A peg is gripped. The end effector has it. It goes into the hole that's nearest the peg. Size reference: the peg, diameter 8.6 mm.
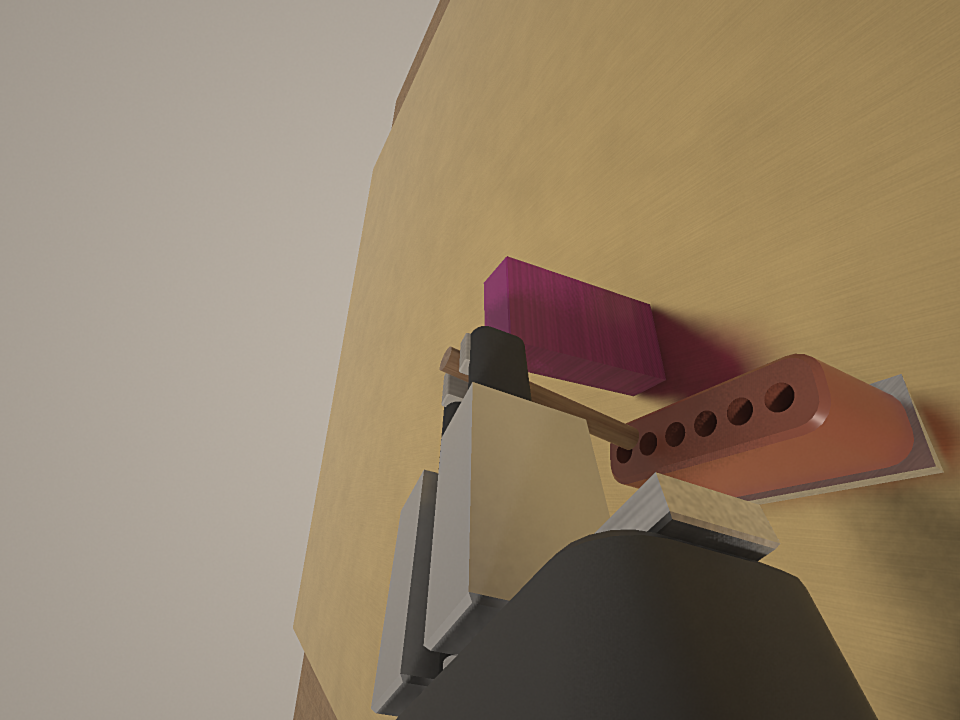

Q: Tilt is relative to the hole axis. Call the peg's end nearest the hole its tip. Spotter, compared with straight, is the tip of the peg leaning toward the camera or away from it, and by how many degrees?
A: Toward the camera, 4°
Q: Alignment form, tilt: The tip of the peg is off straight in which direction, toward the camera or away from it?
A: The tip is off straight by 4° toward the camera.
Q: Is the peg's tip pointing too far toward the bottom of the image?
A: Yes
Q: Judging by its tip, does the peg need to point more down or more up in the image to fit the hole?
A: up
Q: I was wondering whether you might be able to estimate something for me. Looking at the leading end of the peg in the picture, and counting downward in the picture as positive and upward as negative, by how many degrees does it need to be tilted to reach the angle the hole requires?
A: -5°
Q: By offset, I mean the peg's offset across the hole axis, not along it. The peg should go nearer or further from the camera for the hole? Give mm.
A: Nearer, 3 mm.
